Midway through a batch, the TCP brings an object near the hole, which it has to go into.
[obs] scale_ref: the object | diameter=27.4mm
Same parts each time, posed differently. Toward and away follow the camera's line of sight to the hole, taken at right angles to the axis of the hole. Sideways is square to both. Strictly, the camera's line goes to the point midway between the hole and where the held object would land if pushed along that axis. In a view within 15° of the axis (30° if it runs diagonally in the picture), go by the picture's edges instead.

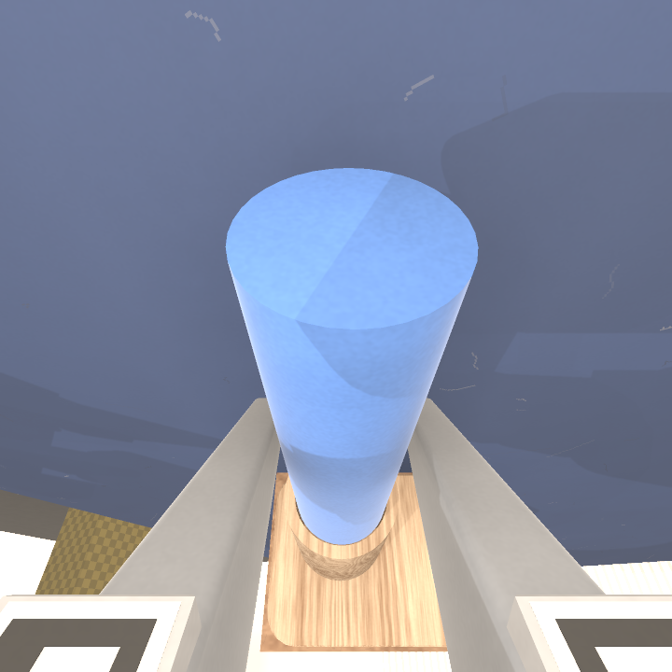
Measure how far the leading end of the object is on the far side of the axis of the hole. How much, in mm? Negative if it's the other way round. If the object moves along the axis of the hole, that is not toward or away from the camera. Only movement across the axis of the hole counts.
-1
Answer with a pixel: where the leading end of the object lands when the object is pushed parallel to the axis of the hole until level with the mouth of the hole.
(341, 495)

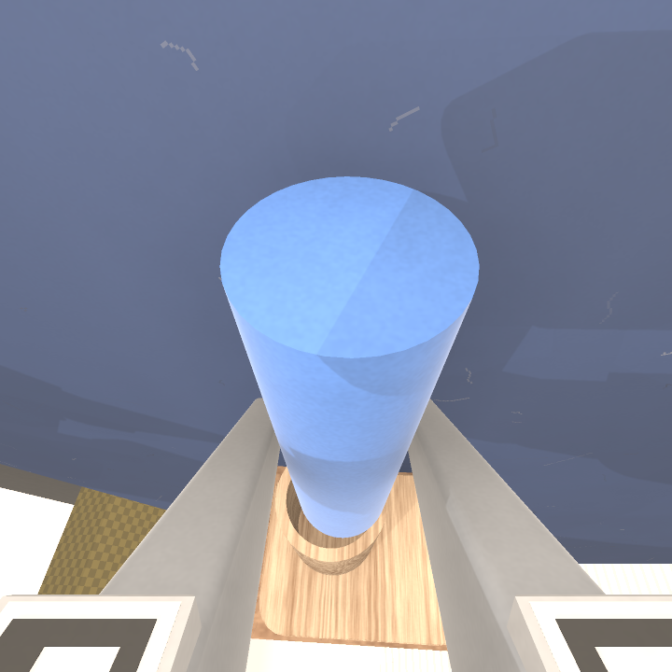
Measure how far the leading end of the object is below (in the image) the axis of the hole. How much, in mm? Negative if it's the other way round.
-2
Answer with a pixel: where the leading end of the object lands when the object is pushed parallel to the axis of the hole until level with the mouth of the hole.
(342, 491)

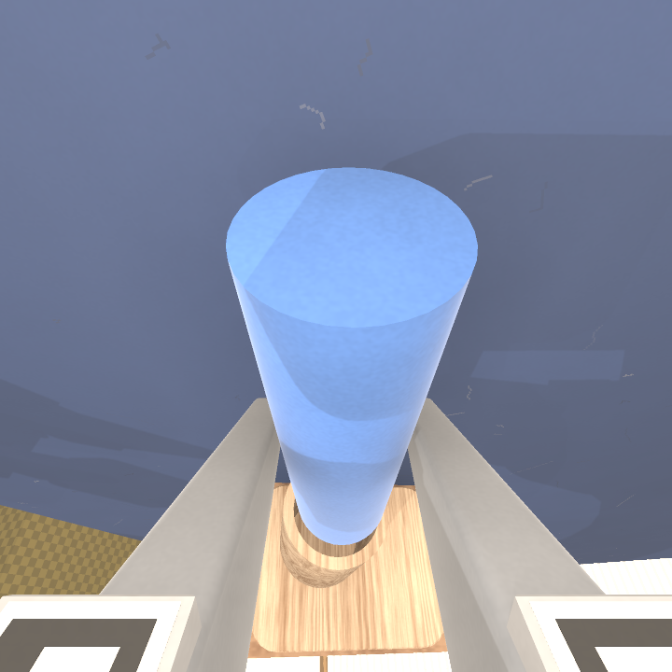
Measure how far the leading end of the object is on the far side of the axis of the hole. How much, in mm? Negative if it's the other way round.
0
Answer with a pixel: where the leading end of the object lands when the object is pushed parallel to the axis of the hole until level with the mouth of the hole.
(336, 506)

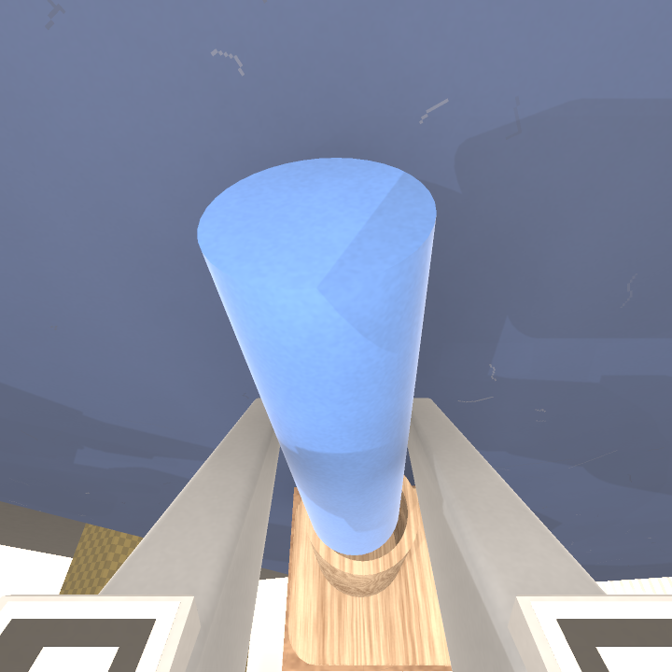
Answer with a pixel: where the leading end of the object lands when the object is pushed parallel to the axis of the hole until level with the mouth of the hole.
(353, 508)

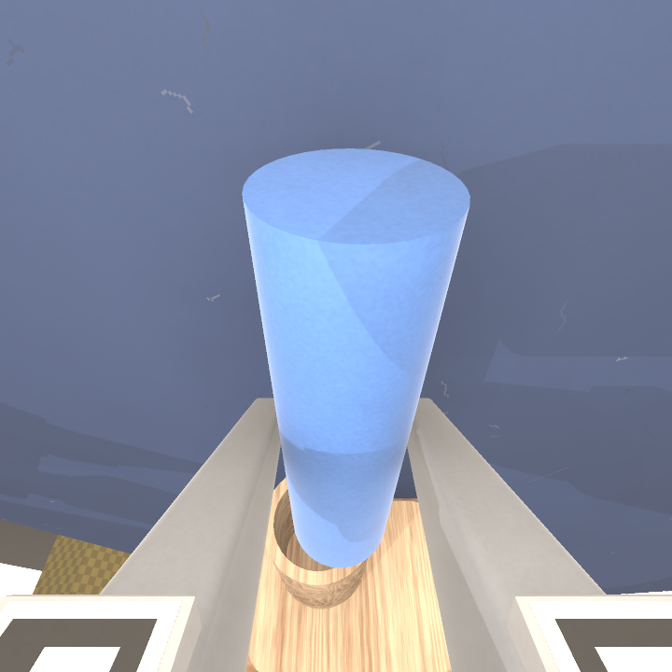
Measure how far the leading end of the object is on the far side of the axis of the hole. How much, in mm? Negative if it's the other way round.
-2
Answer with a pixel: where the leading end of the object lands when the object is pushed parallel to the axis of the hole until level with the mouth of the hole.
(339, 525)

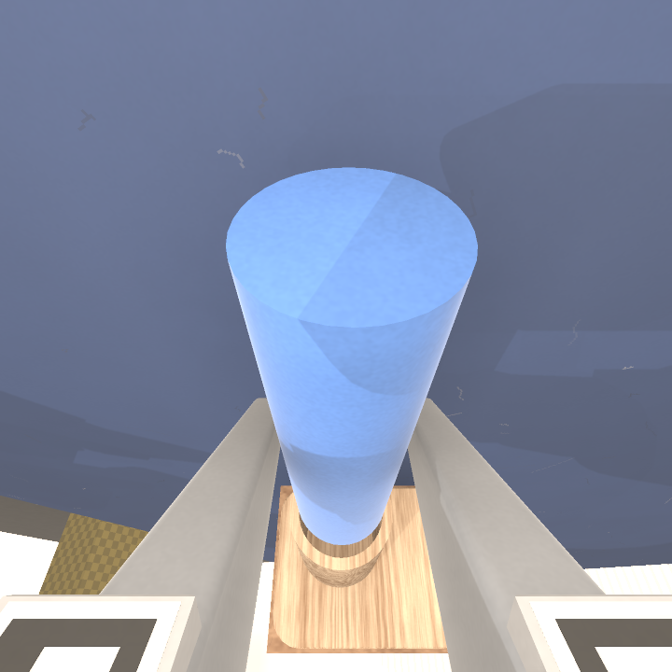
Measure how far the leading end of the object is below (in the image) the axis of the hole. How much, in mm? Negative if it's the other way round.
0
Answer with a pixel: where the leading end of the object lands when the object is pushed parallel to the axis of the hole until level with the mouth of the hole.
(340, 510)

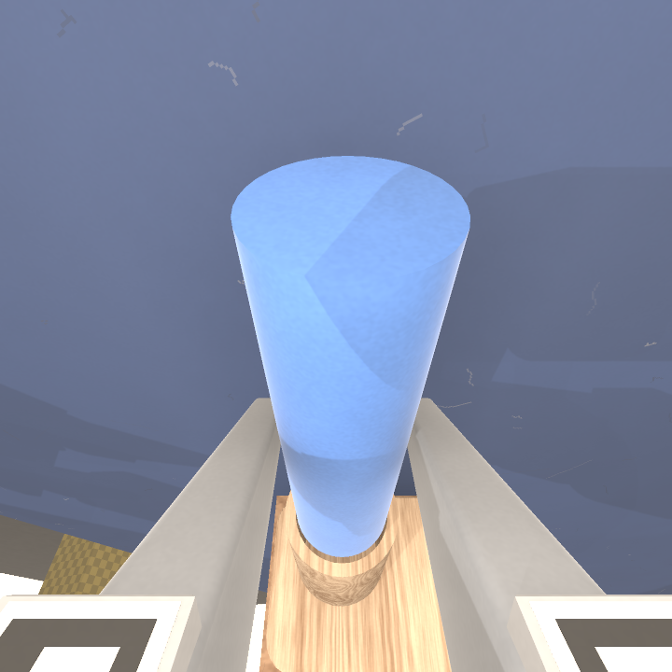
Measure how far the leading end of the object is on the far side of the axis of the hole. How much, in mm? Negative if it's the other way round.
0
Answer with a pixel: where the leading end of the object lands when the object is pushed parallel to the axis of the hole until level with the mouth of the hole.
(341, 512)

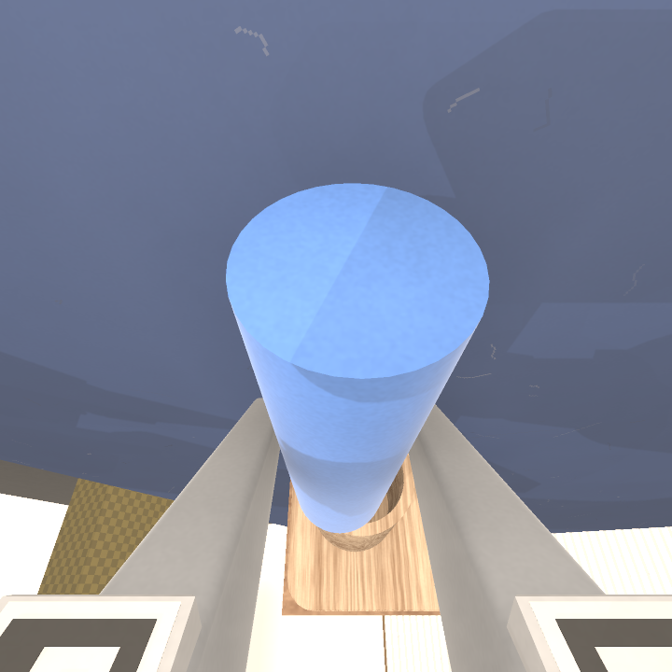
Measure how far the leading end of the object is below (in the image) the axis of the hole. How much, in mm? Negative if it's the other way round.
4
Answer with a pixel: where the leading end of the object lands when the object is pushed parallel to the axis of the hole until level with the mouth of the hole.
(339, 487)
